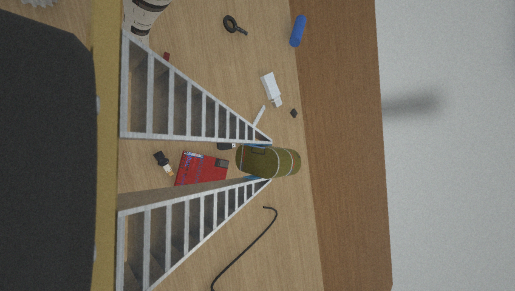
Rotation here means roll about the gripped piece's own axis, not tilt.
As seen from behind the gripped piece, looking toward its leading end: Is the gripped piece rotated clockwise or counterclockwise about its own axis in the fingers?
clockwise
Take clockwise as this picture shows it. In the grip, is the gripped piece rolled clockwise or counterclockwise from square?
clockwise
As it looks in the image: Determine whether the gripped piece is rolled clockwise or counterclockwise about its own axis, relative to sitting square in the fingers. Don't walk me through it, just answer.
clockwise
